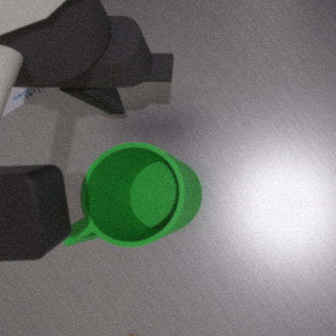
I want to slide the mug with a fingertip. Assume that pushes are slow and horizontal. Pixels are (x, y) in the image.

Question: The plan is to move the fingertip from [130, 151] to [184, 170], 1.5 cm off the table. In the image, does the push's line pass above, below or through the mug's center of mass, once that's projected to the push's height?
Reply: Above it

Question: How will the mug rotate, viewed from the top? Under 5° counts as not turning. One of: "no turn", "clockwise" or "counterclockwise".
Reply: clockwise
